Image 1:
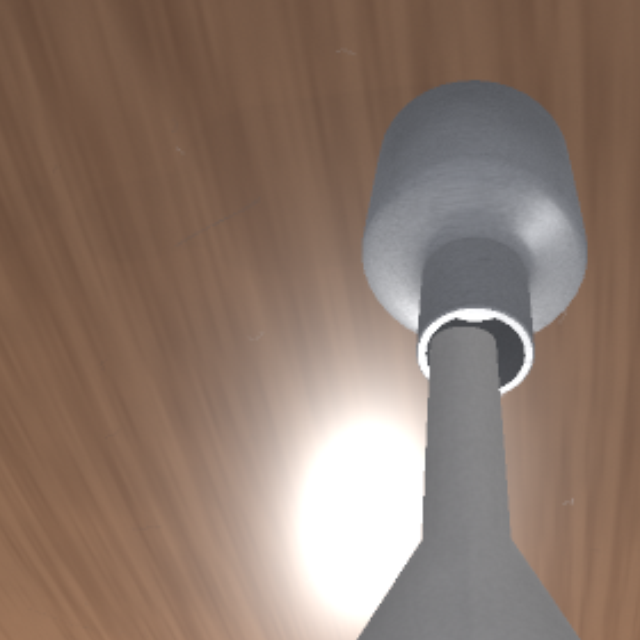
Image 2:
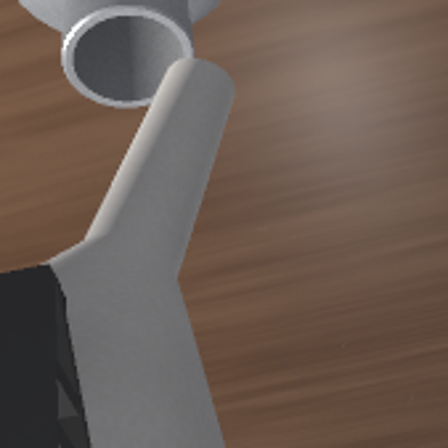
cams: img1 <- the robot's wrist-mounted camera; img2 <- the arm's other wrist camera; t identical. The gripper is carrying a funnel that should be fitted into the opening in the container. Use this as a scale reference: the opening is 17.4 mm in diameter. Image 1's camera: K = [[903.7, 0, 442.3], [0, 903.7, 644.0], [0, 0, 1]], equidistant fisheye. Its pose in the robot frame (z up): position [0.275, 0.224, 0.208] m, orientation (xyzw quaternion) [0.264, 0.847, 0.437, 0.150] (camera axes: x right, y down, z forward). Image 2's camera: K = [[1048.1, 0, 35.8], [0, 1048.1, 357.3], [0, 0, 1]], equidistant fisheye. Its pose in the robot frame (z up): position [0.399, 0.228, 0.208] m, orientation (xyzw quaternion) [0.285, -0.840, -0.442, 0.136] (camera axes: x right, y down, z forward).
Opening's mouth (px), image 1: (475, 355)
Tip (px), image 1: (463, 344)
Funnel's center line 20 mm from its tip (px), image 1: (465, 458)
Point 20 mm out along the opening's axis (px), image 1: (475, 430)
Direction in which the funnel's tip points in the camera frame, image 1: [0.00, -0.97, 0.23]
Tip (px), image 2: (200, 83)
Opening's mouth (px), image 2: (128, 59)
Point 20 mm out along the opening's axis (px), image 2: (133, 147)
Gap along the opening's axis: 11.7 mm
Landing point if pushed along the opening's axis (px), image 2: (194, 34)
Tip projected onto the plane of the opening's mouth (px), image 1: (463, 303)
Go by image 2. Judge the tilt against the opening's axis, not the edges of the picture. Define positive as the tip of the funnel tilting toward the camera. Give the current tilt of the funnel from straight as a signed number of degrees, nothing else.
5
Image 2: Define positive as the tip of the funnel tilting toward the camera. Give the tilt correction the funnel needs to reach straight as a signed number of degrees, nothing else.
-5
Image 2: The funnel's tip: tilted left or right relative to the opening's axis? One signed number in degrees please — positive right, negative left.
+21
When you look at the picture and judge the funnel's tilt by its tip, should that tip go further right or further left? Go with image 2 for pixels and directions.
The tip should go further left.
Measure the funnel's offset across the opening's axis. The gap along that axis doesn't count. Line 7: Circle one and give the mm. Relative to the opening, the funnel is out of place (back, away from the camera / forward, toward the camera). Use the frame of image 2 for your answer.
Forward, toward the camera, 3.8 mm
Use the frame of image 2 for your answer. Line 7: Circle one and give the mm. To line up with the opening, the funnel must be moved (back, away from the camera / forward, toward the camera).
Back, away from the camera, 3.8 mm
